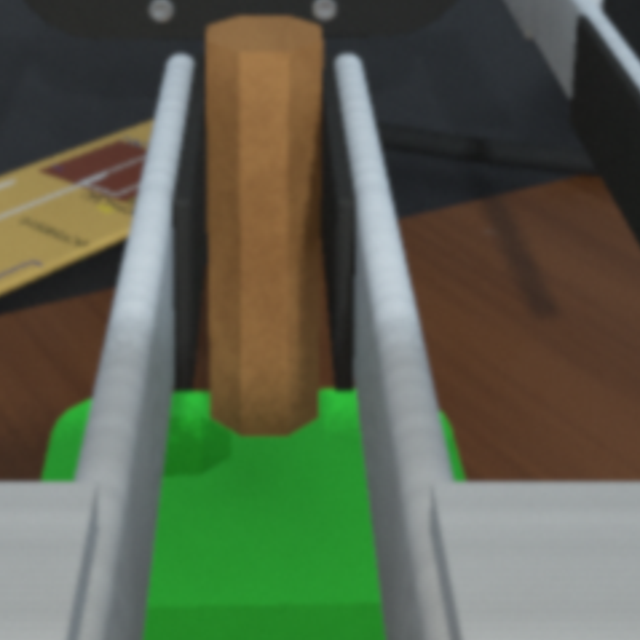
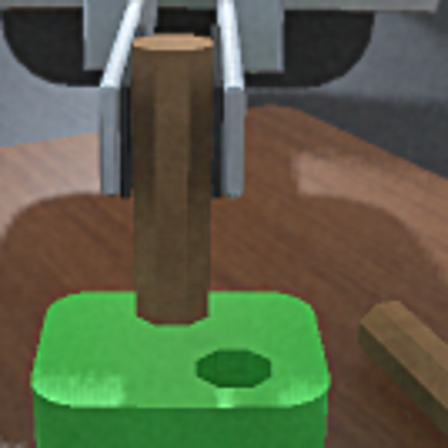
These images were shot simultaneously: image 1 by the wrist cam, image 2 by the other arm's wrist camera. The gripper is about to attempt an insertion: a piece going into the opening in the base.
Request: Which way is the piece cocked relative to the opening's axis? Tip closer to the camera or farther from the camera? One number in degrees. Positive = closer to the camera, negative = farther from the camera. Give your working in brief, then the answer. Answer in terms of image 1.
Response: If it were straight, the piece would be seen about 59° from end-on
It's seen about 57° from end-on
Its top leans 59 - 57 = 2° closer to the camera, so its tip points farther from the camera
Final answer: -2
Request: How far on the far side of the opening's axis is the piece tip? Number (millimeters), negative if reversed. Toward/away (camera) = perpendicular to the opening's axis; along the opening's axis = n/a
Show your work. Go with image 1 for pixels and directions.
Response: Image 1: tip at (264, 405), opening at (178, 444)
Image 2: tip at (172, 310), opening at (234, 368)
Let g be the gap along the axis, d the offset away from image 1's camera, and s the offset to the right in image 1
s ≈ 9.7 mm
In image 1 it looks 3.8 mm out along the axis: 0.85 g + 0.53 d - 0.02 s = 3.8
In image 2 it looks 9.1 mm out along the axis: 0.86 g - 0.5 d - 0.03 s = 9.1
Solving: g = 7.9 mm, d = -5.2 mm
Final answer: -5.2
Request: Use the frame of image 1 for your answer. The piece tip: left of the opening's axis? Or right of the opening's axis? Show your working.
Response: Tip at (264, 405), opening at (178, 444)
Gap along the axis ≈ 7.9 mm
Pushed straight in, it lands at (264, 469)
Its miss has a component of 86.0 px right
Scale that way ≈ 8.83 px/mm
Offset = 86.0 / 8.83 = 9.7 mm
Final answer: Right
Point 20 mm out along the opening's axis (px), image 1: (175, 284)
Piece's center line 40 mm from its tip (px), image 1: (264, 63)
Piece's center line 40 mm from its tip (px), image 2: (172, 63)
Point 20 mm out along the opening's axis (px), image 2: (237, 254)
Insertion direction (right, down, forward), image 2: [0.00, 0.95, 0.31]
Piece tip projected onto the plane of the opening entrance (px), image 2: (172, 353)
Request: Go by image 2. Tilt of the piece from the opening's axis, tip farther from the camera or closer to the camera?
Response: Closer
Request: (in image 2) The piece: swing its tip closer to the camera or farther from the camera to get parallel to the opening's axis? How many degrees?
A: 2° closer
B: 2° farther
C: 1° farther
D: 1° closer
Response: B
